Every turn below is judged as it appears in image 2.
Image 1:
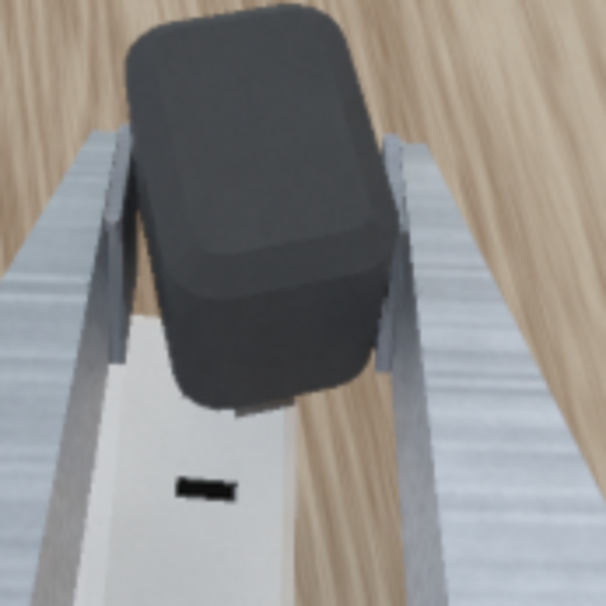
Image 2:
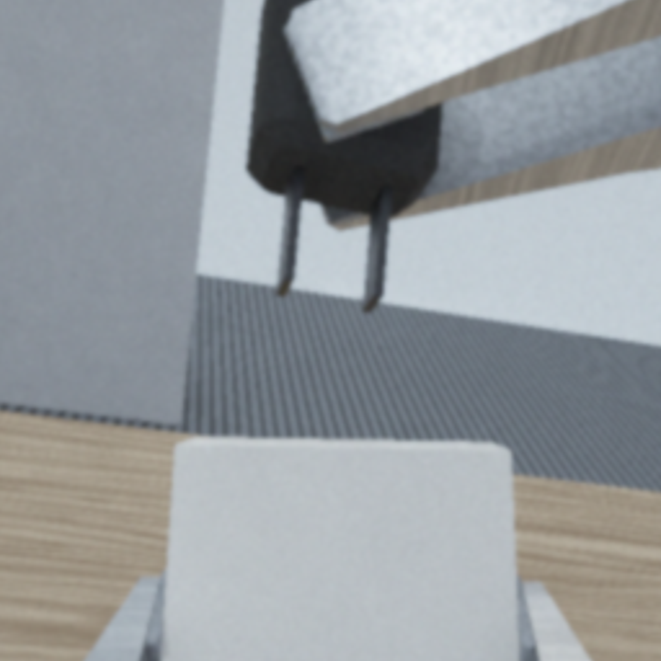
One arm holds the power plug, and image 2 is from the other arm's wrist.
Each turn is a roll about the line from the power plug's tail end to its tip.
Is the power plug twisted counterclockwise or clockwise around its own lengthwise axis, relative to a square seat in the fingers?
clockwise
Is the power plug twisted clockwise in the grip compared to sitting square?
yes
